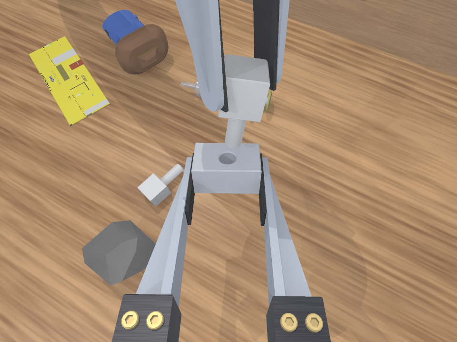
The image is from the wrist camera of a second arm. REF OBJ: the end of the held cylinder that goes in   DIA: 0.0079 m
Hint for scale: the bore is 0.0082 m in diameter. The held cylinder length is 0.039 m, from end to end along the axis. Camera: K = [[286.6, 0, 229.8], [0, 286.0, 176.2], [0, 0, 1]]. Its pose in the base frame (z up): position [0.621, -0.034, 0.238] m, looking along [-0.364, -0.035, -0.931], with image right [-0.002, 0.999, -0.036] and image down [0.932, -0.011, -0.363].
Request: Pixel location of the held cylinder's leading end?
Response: (232, 143)

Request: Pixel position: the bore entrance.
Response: (227, 157)

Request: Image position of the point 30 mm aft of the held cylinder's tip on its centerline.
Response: (242, 88)

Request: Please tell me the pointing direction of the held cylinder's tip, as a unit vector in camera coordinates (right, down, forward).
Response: [-0.12, 0.63, 0.77]

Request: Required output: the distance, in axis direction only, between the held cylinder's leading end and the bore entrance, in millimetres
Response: 7 mm

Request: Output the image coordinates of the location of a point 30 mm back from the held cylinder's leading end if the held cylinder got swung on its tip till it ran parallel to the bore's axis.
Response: (233, 86)

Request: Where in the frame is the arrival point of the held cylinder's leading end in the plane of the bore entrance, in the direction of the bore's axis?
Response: (232, 153)

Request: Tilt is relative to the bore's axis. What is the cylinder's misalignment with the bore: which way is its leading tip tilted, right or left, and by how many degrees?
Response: Left, 7 degrees

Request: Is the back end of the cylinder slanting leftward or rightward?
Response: It slants rightward.

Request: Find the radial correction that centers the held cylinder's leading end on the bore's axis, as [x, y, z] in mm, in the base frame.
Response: [2.8, -2.5, 1.1]

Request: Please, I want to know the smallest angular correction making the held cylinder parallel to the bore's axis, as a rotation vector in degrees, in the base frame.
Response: [7, -3, 3]

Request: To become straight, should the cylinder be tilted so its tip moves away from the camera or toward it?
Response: It should be tilted so its tip moves toward the camera.

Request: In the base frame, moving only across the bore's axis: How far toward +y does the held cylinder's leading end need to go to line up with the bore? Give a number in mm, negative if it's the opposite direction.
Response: -2

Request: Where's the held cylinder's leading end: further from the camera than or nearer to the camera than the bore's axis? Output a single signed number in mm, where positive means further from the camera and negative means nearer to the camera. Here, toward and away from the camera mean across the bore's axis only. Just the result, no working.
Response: 3

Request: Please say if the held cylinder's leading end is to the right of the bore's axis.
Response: yes

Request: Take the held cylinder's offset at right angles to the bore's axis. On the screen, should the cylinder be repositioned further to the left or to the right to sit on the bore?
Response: It should be repositioned further to the left.
